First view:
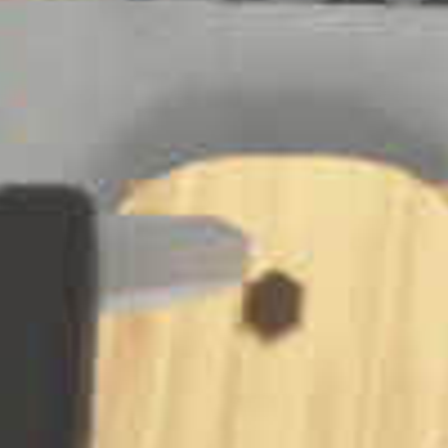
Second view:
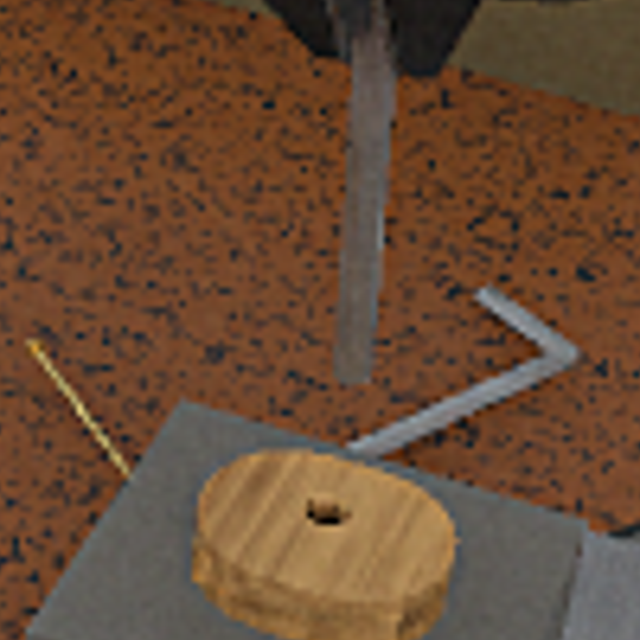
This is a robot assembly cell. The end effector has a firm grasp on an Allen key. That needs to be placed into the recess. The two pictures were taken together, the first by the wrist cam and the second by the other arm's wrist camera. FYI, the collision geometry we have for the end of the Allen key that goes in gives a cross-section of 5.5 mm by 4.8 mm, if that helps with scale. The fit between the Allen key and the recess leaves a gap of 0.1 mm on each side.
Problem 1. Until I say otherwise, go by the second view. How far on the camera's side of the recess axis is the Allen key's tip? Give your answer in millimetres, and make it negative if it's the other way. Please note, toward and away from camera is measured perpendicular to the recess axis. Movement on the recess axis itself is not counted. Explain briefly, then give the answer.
Tip at (352, 376), recess at (327, 510)
Gap along the axis ≈ 20.8 mm
Pushed straight in, it lands at (336, 494)
Its miss has a component of 17.2 px away from the camera
Scale that way ≈ 4.63 px/mm
Offset = 17.2 / 4.63 = 3.7 mm
Answer: -3.7
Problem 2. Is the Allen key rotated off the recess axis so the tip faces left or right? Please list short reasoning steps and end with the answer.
Tip at (352, 376)
50 mm back along its center line: (375, 47)
If it were straight, that would be at (393, 50)
The difference has a component of 19.0 px left
At about 8.2 px/mm, that's 19.0 / 8.2 = 2.3 mm
Its rear end leans asin(2.3 / 50) = 3° that way, so its tip points right
Answer: Right
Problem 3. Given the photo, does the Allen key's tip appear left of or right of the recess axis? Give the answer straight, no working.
Right
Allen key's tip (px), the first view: (218, 257)
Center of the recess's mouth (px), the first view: (269, 303)
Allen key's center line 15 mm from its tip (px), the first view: (151, 261)
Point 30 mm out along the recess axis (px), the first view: (178, 322)
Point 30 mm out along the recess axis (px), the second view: (350, 336)
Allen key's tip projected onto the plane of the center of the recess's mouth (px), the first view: (274, 254)
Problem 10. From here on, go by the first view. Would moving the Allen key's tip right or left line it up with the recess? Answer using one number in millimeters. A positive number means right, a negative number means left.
0.0
